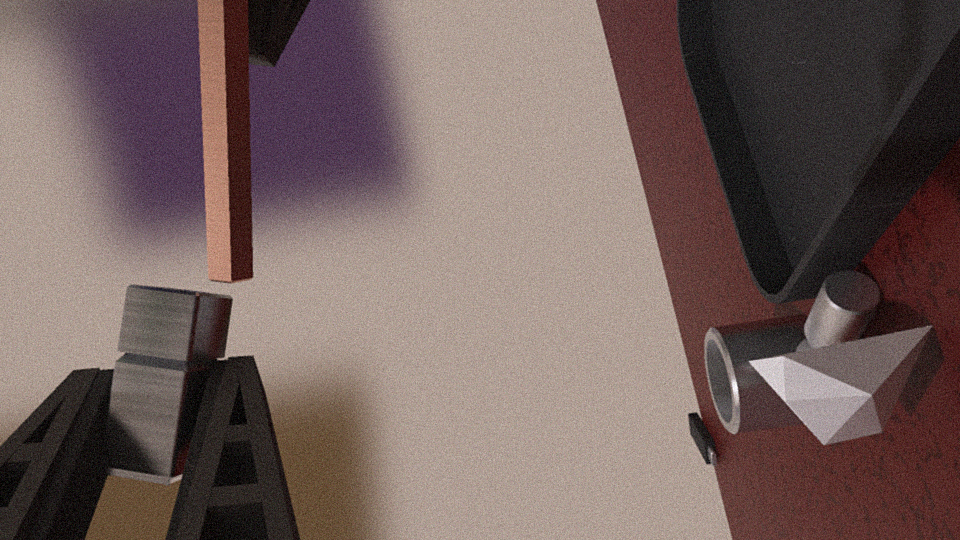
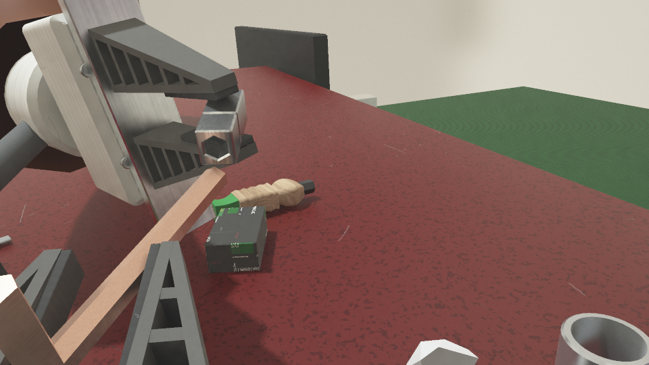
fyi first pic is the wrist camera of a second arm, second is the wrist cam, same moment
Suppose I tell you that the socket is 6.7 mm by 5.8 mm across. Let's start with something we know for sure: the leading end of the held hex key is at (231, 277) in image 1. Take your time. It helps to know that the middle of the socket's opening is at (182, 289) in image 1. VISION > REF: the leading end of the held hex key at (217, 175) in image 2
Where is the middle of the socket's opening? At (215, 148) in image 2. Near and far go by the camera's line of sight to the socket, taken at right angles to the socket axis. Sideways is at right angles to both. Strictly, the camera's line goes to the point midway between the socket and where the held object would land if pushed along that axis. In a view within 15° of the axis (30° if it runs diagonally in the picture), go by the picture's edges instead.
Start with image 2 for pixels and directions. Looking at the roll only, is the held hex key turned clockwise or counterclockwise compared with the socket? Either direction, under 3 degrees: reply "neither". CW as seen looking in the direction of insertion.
neither

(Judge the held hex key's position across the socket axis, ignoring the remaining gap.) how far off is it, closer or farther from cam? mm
farther, 6 mm

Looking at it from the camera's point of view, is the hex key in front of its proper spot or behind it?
behind

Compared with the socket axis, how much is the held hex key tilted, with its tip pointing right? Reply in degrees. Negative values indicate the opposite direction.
17

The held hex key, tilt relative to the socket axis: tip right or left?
right

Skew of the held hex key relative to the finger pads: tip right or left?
right

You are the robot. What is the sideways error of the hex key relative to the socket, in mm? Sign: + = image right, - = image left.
+2 mm

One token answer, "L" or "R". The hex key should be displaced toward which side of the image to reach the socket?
L
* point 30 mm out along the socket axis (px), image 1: (215, 67)
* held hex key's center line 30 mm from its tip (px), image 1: (223, 34)
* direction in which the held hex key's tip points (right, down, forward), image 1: [-0.07, 0.96, 0.26]
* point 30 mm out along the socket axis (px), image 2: (189, 231)
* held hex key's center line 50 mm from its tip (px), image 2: (73, 341)
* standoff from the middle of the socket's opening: 2 mm
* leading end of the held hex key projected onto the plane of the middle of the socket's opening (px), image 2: (219, 170)
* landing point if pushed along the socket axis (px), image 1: (228, 295)

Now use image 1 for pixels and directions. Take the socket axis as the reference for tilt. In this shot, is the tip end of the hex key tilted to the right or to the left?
It's tilted to the right.

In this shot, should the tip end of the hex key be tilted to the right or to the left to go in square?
It should be tilted to the left.

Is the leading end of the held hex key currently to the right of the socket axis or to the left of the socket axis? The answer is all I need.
right
